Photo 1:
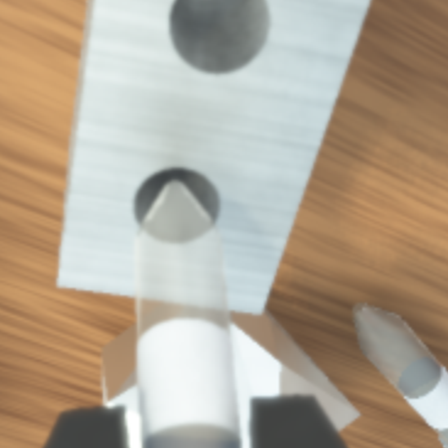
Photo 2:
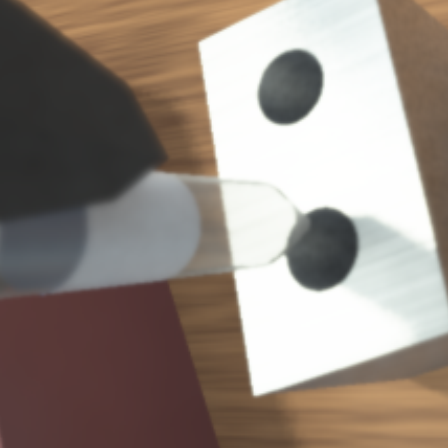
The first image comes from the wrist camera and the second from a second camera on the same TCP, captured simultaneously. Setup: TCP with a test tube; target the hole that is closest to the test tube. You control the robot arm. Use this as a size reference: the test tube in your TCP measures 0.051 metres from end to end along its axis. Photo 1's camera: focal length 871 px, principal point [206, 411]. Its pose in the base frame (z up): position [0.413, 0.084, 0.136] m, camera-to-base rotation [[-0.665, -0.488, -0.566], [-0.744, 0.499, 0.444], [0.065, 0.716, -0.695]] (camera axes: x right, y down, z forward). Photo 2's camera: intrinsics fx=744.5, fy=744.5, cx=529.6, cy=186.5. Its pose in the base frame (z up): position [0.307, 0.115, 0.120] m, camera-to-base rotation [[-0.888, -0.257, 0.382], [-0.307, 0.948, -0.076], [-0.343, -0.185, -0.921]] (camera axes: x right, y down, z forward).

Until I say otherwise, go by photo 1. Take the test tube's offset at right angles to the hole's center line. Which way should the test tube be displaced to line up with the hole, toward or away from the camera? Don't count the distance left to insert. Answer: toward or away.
away

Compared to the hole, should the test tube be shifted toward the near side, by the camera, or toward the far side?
Toward the far side, 3.7 mm.

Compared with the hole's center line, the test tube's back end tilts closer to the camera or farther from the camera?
Farther
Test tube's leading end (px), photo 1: [174, 189]
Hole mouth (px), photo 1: [176, 206]
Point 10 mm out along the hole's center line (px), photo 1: [180, 253]
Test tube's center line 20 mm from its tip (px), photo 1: [182, 313]
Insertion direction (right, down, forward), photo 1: [-0.07, -0.72, 0.69]
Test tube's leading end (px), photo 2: [300, 223]
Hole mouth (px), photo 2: [321, 248]
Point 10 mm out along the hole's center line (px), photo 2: [269, 239]
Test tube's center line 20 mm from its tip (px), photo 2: [192, 225]
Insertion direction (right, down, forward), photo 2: [0.34, 0.19, 0.92]
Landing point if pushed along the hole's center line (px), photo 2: [309, 225]
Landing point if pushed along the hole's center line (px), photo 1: [174, 181]
